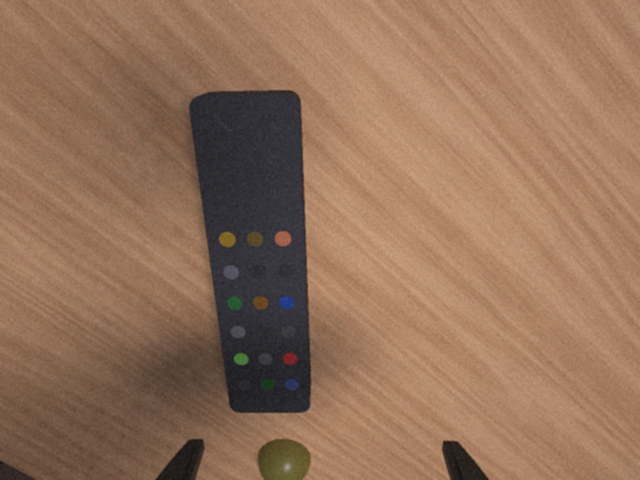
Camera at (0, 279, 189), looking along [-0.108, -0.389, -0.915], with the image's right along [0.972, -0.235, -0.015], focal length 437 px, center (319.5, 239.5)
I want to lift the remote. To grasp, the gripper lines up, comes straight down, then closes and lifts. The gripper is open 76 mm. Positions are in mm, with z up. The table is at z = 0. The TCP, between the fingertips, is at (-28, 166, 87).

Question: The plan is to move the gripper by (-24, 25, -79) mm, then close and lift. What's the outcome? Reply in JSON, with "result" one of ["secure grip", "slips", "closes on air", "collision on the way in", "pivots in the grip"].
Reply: {"result": "secure grip"}

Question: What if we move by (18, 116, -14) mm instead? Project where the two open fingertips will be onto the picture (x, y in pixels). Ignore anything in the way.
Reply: (125, 43) and (440, 41)

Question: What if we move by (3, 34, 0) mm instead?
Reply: (173, 357) and (436, 358)
